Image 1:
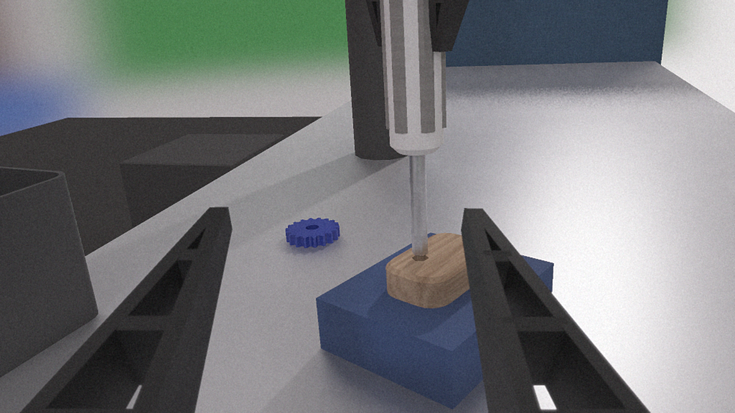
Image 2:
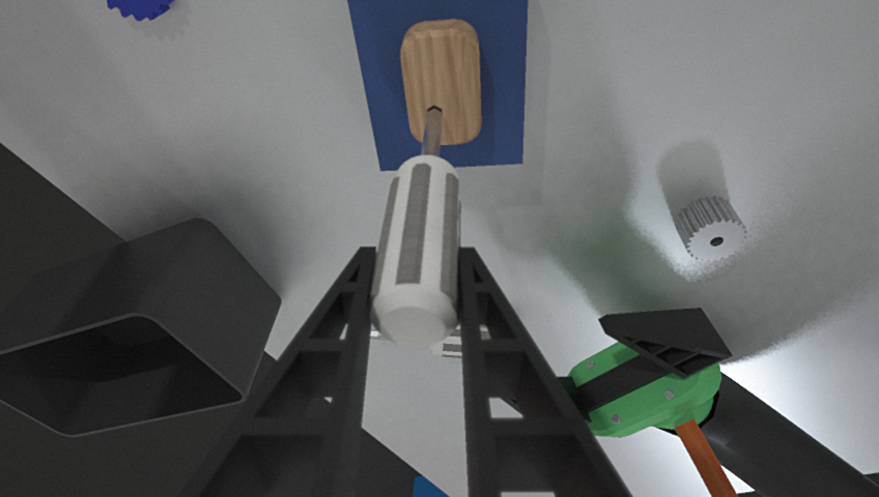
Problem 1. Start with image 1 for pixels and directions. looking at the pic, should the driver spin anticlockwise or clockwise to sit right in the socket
anticlockwise
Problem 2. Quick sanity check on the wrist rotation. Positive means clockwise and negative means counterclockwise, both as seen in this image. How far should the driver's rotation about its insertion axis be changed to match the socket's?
-6°
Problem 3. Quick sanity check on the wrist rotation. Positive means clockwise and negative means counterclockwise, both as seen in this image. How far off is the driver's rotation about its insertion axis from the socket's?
6°
